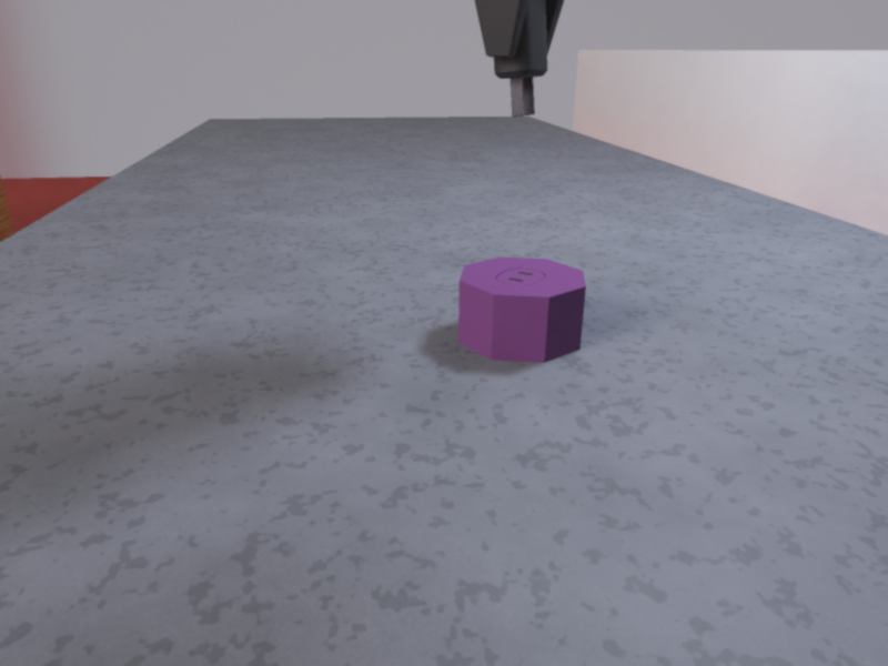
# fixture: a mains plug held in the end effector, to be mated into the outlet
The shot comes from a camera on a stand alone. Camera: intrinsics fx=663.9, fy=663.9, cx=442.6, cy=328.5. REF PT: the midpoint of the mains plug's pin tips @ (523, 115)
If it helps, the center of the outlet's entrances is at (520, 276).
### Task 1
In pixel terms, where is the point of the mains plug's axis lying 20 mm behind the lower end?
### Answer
(521, 73)

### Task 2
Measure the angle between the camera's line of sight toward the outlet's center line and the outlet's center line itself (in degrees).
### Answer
72

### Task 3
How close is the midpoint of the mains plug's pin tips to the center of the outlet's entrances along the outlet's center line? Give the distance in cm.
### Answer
8.37 cm

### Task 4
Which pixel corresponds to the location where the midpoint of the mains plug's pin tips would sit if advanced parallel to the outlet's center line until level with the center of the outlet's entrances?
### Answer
(515, 275)

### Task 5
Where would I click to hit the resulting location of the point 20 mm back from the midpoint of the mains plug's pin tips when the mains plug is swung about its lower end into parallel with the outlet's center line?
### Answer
(525, 72)

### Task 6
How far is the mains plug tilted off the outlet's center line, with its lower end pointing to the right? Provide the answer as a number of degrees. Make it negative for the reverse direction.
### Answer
+6

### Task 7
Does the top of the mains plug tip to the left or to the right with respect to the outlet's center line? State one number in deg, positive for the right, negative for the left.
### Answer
-6
